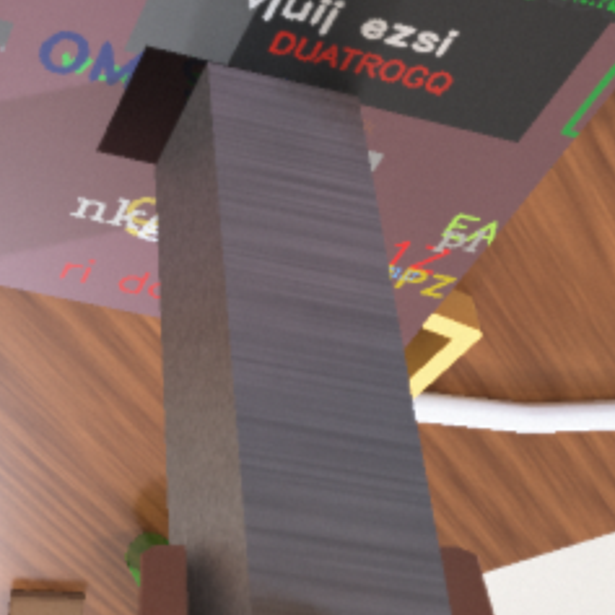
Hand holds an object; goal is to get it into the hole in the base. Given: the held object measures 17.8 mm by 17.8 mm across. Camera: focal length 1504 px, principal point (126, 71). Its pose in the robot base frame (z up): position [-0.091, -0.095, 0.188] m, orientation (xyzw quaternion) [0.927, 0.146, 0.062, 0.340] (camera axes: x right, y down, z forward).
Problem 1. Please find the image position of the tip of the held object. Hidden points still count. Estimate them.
(254, 133)
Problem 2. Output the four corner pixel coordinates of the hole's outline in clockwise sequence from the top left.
(146, 45), (302, 83), (242, 184), (95, 151)
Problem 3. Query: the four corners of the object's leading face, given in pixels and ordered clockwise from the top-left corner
(207, 62), (358, 96), (296, 198), (154, 168)
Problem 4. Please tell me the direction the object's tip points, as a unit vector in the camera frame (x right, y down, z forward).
[-0.02, -0.69, 0.72]
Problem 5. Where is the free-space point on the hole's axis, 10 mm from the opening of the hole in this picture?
(198, 186)
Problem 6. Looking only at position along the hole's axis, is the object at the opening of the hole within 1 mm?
Yes
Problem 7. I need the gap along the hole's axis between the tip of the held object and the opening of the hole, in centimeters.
0.06
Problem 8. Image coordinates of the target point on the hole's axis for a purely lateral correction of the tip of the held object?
(196, 122)
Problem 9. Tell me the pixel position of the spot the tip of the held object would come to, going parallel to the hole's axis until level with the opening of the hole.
(253, 129)
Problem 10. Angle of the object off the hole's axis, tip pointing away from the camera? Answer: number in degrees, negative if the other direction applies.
+1
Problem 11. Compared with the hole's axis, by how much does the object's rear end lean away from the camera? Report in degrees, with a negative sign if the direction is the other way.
-1
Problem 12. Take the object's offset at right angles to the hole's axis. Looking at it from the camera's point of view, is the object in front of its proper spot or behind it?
behind
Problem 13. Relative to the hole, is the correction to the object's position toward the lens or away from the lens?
Toward the lens
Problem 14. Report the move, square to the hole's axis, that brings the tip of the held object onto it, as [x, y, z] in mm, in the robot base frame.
[-6.8, -0.4, 0.0]
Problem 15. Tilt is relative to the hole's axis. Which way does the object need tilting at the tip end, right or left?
Right
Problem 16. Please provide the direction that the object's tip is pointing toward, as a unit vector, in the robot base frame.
[-0.02, 0.06, -1.00]
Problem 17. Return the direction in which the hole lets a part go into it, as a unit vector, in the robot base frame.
[0.00, 0.09, -1.00]
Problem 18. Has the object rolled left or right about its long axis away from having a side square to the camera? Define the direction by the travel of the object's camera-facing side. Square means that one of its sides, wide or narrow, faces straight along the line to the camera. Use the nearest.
Right
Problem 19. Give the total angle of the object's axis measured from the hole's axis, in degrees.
2
